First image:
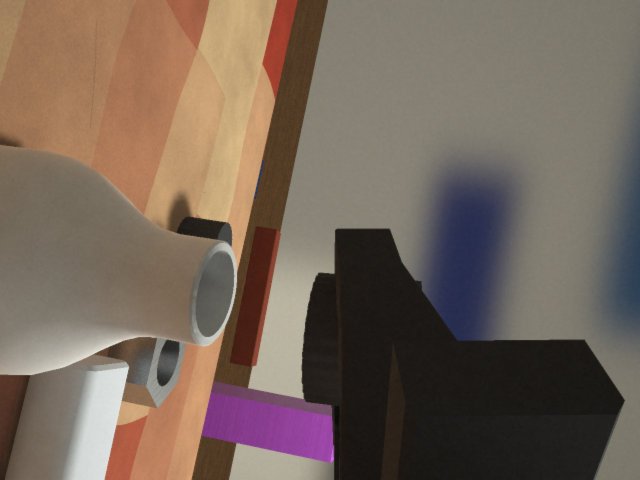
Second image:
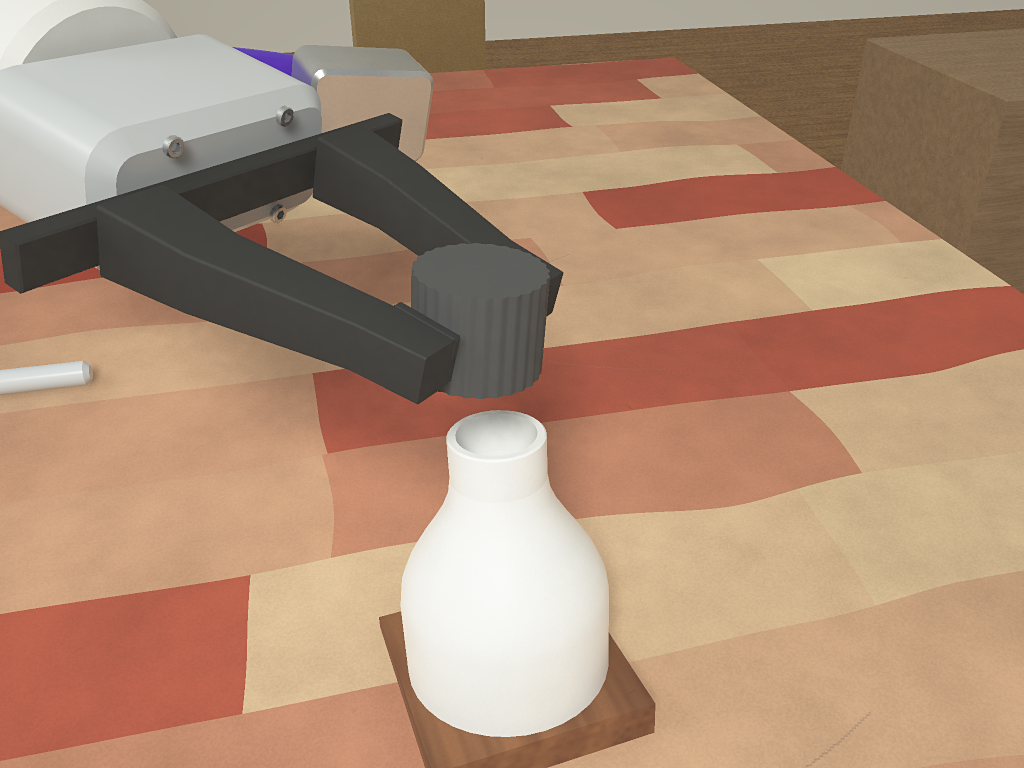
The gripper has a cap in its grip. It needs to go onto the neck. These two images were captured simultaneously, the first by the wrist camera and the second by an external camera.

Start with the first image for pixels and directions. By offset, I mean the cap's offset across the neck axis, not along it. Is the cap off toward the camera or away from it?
away
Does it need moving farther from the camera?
No.
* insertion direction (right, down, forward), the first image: [-0.96, -0.14, 0.24]
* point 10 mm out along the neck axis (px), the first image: (257, 300)
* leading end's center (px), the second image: (476, 365)
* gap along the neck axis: 23 mm
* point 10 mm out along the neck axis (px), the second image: (494, 397)
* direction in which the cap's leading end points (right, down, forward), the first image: [-0.99, -0.07, 0.15]
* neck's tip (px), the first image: (216, 293)
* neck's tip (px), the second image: (496, 433)
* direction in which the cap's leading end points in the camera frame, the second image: [-0.06, 0.86, 0.51]
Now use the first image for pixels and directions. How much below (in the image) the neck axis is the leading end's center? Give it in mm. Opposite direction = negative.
5
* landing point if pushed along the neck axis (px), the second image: (481, 451)
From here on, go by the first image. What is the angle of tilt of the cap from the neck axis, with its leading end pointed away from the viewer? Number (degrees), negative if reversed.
-4
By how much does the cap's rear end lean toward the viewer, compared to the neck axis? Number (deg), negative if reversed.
-4
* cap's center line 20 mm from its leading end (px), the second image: (480, 282)
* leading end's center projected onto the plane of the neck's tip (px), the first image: (222, 319)
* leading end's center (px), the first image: (314, 336)
